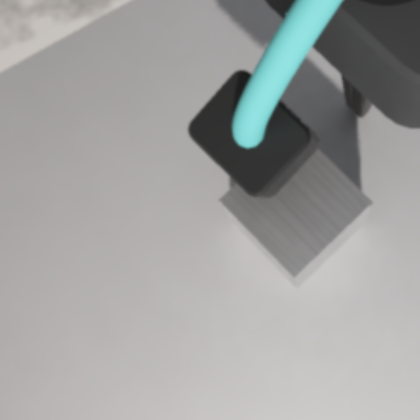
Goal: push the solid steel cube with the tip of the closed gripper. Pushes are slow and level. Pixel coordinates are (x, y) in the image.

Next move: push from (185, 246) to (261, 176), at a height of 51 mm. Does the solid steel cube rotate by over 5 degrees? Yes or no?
Yes
